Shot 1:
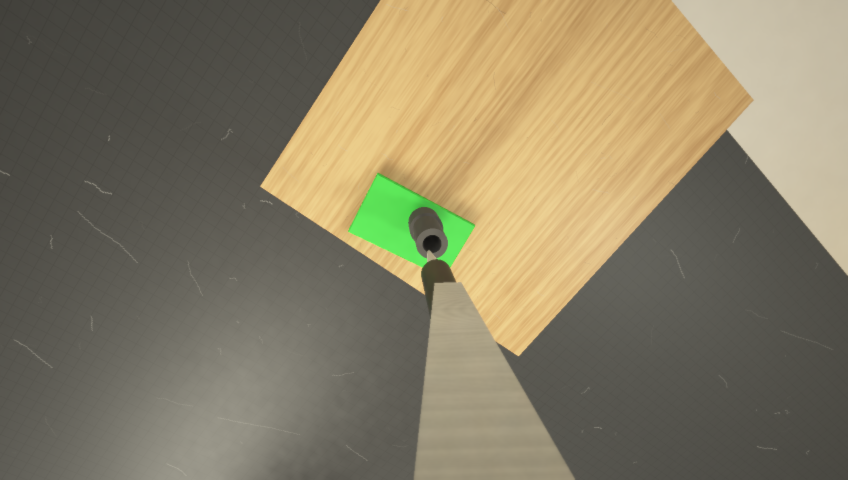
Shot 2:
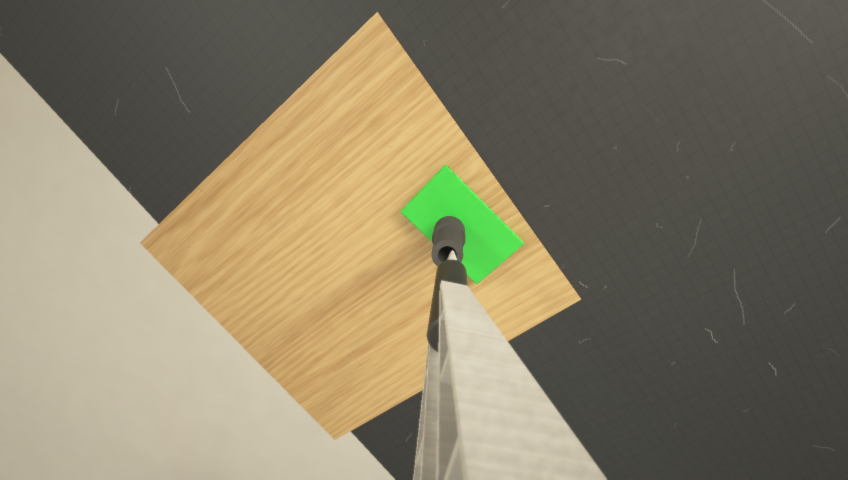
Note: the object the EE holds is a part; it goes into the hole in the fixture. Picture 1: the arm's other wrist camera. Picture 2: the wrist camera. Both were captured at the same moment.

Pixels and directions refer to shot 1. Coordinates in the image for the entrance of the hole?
[432, 244]
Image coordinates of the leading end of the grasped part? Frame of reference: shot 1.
[428, 251]
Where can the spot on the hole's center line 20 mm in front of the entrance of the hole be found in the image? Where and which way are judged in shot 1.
[436, 255]
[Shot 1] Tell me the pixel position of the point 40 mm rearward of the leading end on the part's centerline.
[438, 279]
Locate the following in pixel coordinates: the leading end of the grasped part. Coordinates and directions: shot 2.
[452, 252]
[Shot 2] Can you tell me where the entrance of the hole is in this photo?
[447, 255]
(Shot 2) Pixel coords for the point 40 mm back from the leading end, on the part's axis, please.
[451, 279]
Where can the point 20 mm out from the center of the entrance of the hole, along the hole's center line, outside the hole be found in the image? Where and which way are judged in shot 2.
[446, 267]
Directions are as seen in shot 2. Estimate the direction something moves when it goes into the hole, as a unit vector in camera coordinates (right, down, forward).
[0.09, -0.30, 0.95]
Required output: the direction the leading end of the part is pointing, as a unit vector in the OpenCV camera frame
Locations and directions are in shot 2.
[0.09, -0.30, 0.95]
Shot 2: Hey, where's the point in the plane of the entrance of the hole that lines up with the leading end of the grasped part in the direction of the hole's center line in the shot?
[452, 250]
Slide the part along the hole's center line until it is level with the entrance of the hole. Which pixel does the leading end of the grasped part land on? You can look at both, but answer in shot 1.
[428, 250]
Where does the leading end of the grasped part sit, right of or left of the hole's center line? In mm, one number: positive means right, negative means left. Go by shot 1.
-3.3
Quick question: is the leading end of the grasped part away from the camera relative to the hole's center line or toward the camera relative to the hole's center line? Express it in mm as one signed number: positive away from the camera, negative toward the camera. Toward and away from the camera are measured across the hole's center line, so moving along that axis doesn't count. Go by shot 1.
2.8
